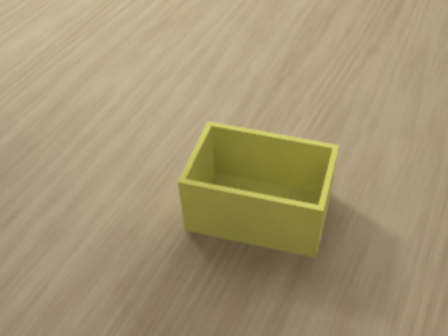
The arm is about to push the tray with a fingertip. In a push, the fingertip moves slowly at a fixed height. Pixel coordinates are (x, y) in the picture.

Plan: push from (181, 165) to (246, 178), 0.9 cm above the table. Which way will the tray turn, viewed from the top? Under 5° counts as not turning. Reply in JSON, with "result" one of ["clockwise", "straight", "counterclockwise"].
{"result": "clockwise"}
